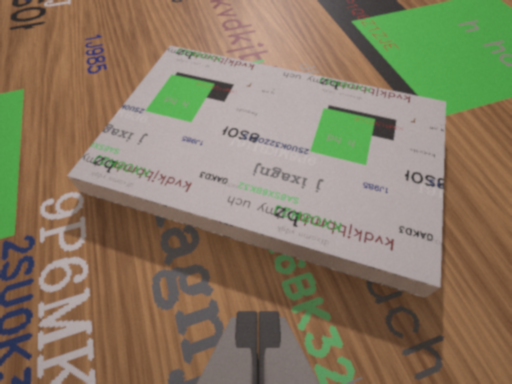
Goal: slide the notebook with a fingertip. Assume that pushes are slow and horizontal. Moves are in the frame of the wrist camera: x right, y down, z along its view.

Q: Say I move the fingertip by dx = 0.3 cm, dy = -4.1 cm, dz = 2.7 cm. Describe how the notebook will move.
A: It slides along with almost no turn.

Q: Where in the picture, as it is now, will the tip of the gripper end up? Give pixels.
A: (266, 193)

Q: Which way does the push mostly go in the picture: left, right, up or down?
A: up
